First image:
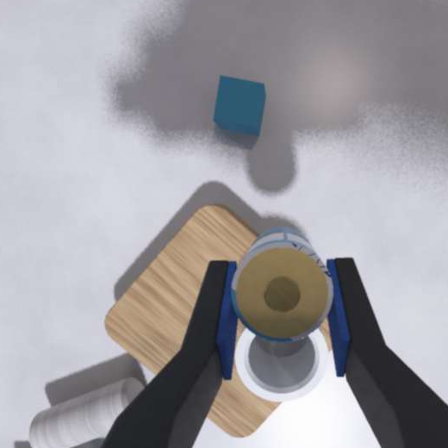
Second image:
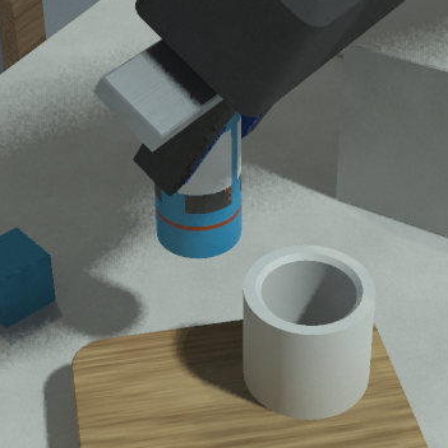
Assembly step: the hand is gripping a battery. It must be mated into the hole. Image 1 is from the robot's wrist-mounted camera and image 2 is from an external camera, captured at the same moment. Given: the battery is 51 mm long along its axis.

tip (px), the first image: [281, 260]
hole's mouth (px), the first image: [281, 357]
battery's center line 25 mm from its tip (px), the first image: [281, 273]
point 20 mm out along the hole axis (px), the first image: [282, 382]
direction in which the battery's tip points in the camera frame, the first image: [-0.01, -0.09, 1.00]
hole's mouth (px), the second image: [309, 287]
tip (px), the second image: [199, 231]
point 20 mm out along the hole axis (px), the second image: [311, 233]
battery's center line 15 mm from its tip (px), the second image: [198, 192]
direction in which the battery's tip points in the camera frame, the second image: [0.02, 0.86, 0.52]
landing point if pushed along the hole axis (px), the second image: [199, 234]
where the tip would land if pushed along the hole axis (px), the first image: [281, 259]
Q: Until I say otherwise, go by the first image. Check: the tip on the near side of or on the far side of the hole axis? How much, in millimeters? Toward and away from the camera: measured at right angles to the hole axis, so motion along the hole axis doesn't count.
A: 40.3 mm to the near side
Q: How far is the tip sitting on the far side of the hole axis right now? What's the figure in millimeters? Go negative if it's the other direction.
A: -40.3
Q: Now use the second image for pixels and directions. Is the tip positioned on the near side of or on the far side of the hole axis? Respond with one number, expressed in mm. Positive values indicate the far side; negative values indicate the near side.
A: +23.6
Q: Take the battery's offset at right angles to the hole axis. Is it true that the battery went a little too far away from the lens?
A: Yes
